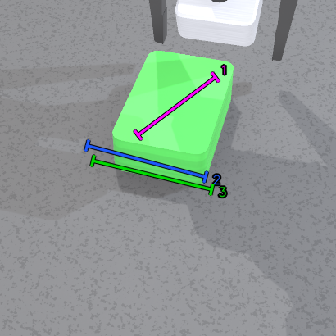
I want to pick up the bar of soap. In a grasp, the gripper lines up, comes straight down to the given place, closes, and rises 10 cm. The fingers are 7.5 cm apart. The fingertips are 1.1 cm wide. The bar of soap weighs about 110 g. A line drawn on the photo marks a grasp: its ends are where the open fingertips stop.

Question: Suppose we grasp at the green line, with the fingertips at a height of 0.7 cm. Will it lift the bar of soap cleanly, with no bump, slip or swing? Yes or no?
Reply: No
